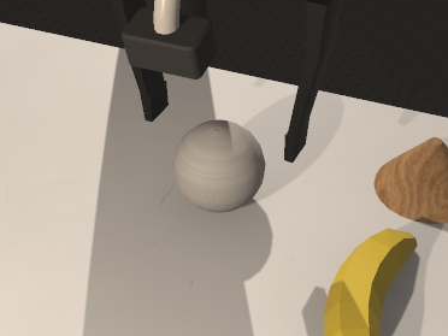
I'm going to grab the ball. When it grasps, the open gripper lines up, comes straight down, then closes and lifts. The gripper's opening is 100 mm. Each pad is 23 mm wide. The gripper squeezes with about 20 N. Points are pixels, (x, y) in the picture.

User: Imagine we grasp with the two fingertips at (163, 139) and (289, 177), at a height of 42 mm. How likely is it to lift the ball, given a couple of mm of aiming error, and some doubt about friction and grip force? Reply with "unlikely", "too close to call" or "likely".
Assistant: too close to call
